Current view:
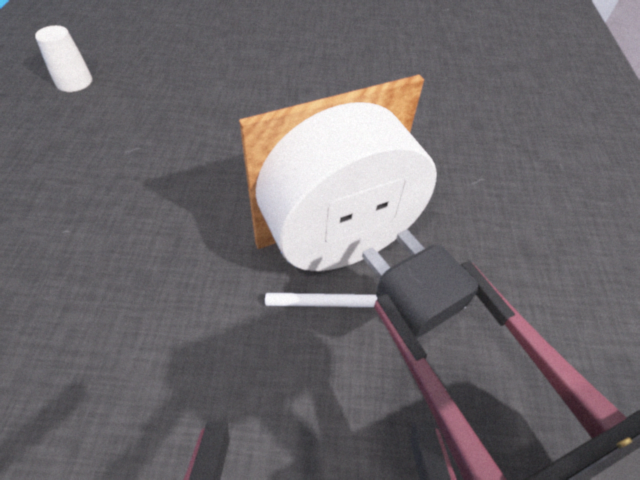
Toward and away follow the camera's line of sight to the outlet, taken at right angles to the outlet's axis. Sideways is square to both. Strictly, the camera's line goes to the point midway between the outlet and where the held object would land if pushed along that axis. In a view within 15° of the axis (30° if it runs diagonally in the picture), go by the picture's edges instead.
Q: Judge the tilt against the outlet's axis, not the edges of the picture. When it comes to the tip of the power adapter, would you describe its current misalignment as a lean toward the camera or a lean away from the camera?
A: Toward
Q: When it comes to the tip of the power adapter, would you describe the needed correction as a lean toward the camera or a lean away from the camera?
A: Away
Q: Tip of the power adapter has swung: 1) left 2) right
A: 1
